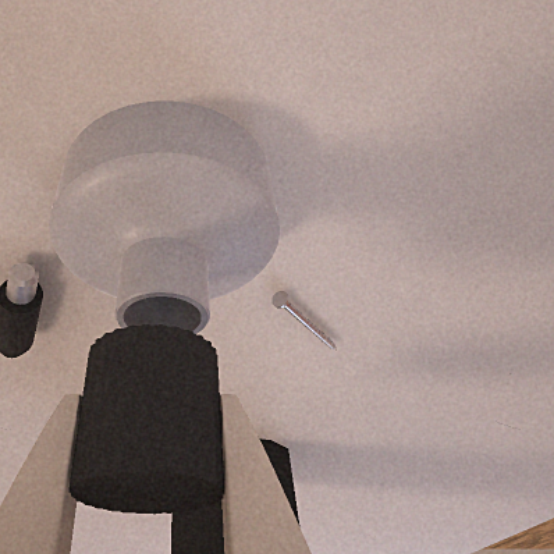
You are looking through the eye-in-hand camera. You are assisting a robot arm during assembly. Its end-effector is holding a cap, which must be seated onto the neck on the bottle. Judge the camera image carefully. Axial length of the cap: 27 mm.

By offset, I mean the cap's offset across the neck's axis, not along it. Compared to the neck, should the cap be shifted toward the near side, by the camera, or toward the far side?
Toward the far side, 0.9 mm.

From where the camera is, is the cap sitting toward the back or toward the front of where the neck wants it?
front

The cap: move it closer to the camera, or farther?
Farther

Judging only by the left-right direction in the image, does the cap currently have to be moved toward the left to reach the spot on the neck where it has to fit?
No
